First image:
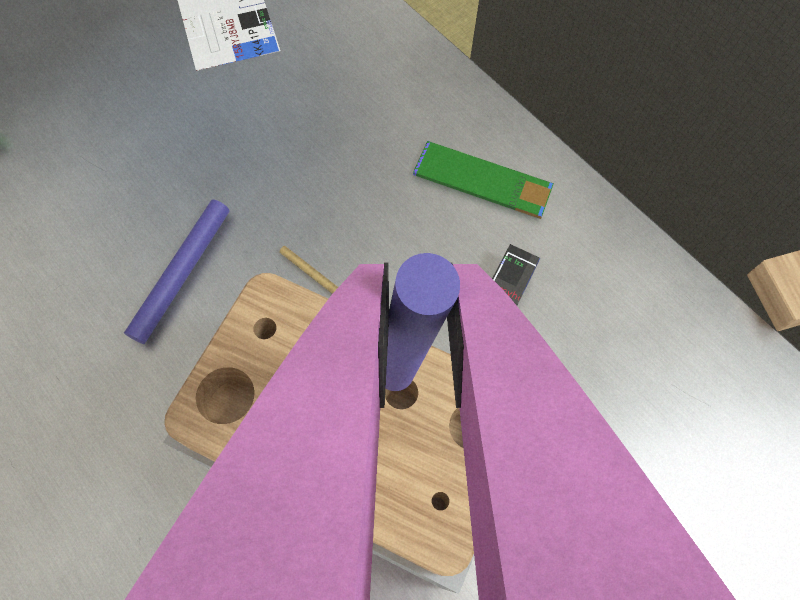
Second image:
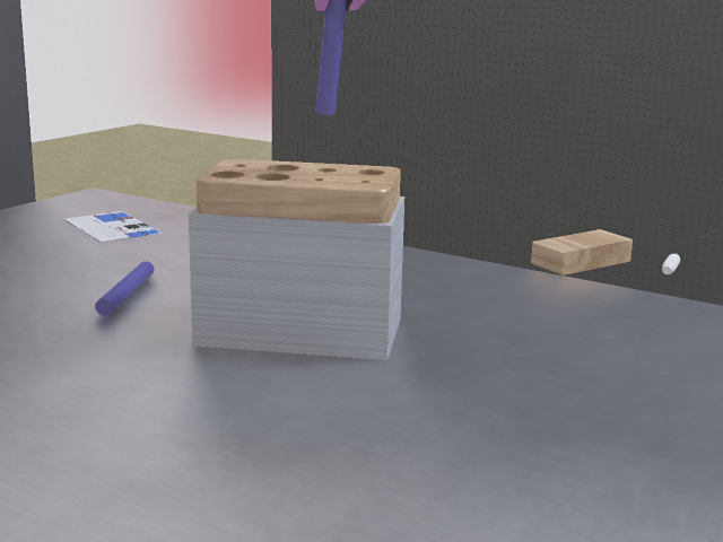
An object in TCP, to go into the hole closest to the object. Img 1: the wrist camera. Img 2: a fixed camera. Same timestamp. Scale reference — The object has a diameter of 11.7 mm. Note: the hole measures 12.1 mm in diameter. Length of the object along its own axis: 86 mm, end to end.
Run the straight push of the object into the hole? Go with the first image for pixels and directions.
Not yet. Tilt the object's back end 4° to the left and 6° toward the top of the picture, pivoting on its bottom. Move the object 2.4 mm to the right and 2.9 mm toward the top of the picture. Then slide it straight in.
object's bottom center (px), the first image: (395, 371)
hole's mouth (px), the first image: (401, 392)
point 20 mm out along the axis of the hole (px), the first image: (402, 377)
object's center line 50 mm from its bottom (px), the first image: (409, 332)
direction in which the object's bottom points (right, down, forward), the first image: [-0.09, 0.29, 0.95]
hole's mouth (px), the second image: (327, 170)
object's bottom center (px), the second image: (325, 112)
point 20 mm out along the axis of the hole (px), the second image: (327, 138)
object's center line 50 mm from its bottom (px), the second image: (333, 28)
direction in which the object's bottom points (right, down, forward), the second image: [-0.11, 0.92, 0.37]
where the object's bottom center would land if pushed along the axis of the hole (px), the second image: (324, 171)
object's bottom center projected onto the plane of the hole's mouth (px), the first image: (394, 400)
